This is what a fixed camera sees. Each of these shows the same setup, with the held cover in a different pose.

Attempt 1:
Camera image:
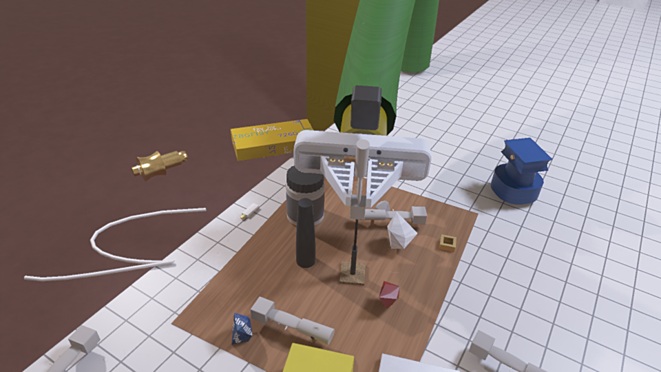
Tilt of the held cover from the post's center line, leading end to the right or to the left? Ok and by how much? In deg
0°
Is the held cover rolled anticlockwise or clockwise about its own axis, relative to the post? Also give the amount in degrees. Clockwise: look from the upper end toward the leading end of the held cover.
0°
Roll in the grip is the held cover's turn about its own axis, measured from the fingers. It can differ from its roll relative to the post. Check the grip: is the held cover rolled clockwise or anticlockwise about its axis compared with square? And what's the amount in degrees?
0°
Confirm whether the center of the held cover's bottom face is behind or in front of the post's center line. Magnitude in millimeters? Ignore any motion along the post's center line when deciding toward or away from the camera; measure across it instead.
0 mm

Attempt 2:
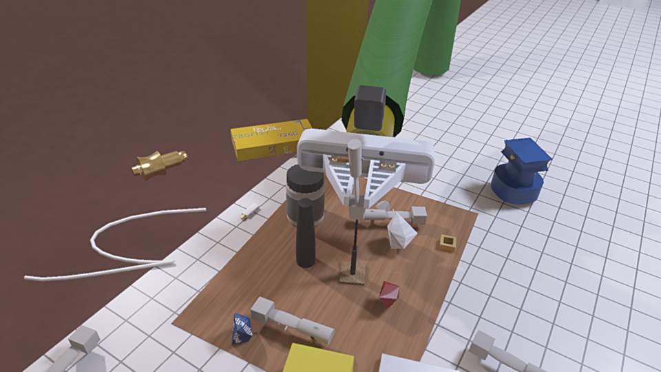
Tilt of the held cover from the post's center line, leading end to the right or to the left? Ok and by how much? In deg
5° right
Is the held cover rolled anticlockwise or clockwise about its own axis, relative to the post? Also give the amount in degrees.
4° clockwise
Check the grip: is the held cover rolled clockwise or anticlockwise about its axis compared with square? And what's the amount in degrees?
0°
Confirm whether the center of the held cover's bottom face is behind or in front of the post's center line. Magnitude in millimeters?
1 mm in front

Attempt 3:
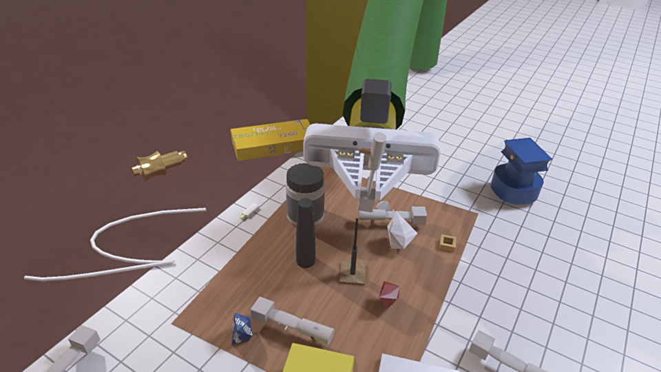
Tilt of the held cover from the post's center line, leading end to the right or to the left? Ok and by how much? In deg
5° left
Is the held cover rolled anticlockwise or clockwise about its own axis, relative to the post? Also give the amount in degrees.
1° clockwise
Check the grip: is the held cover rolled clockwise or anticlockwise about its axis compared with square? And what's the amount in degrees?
0°
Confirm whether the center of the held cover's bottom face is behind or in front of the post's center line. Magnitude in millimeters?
7 mm behind
